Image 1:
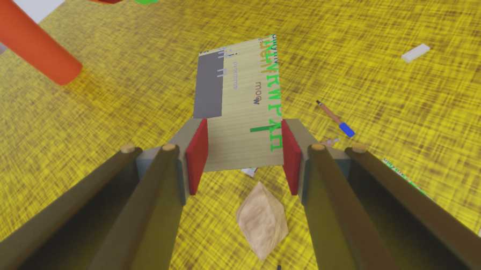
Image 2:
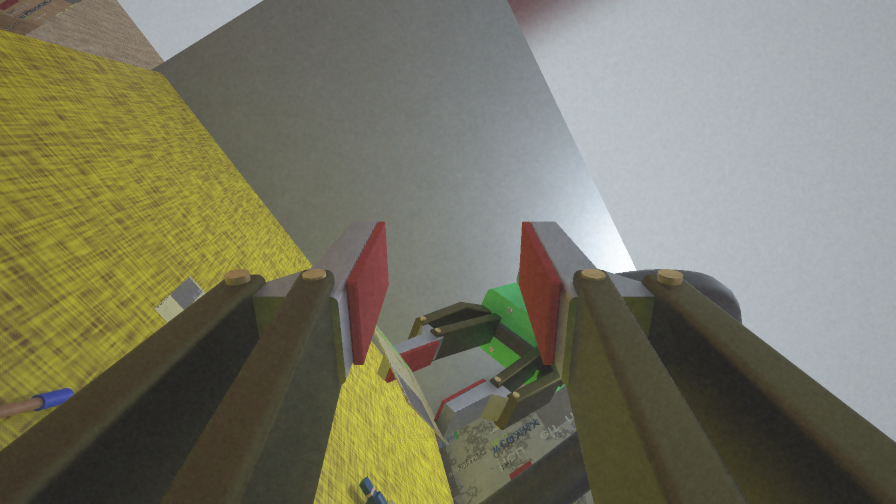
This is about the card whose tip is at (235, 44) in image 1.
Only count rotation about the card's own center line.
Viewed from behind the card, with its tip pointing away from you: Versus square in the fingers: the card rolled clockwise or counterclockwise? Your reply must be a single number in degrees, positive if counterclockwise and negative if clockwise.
18
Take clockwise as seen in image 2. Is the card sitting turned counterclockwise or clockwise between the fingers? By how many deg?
clockwise, 18 degrees
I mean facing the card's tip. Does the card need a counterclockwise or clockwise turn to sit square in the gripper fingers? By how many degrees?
counterclockwise, 18 degrees
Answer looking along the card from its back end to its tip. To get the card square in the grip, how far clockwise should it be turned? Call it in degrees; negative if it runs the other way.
18
